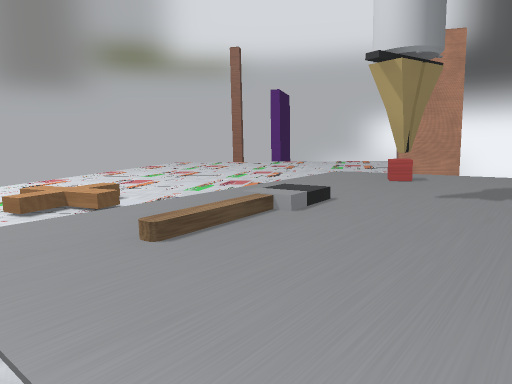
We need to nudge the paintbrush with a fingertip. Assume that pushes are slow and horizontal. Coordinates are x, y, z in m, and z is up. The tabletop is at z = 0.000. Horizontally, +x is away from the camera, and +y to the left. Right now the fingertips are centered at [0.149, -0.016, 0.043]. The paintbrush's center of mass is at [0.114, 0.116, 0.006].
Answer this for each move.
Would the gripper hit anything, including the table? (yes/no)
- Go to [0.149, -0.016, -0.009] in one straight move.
yes
